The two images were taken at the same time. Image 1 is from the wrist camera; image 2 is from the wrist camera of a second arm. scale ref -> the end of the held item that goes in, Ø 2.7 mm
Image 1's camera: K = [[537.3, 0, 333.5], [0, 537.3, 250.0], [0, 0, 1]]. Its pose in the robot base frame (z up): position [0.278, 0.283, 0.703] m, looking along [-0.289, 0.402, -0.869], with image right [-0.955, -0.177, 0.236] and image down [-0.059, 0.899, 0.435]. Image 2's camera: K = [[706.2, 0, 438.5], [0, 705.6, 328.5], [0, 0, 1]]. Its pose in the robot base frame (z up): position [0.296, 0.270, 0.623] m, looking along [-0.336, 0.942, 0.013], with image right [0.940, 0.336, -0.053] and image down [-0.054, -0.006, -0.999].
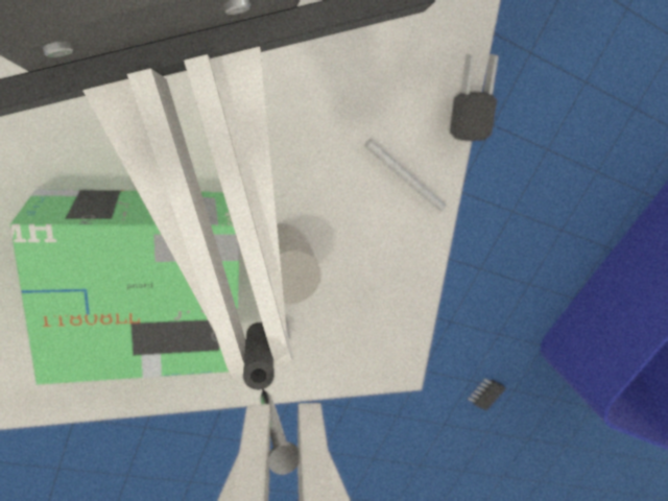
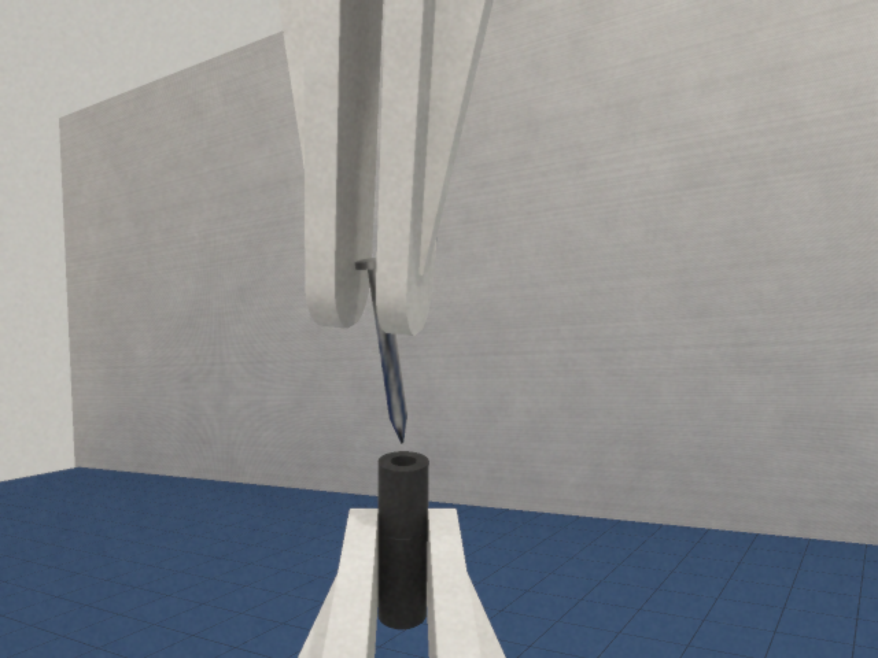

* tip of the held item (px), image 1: (263, 389)
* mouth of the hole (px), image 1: (258, 375)
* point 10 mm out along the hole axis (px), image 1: (258, 398)
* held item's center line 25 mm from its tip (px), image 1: (283, 455)
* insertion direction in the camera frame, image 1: [-0.13, -0.24, 0.96]
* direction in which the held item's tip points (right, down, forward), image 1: [-0.27, -0.23, 0.94]
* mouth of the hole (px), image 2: (403, 460)
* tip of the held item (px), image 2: (402, 443)
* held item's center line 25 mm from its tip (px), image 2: (377, 268)
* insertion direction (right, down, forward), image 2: [-0.02, 0.98, 0.22]
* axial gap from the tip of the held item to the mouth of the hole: 1.5 mm
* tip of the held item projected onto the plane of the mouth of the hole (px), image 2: (402, 453)
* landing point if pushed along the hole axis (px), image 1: (263, 386)
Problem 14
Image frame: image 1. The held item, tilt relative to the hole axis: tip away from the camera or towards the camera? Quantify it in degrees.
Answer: away, 0.7°
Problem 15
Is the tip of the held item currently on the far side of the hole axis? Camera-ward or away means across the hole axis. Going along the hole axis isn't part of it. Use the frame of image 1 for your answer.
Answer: yes
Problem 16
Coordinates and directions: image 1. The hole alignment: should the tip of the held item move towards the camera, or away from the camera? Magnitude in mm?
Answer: towards, 2.6 mm
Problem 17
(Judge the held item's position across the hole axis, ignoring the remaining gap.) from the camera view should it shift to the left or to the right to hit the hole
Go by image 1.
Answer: to the left
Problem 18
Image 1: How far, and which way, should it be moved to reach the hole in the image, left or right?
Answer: 1.0 mm left
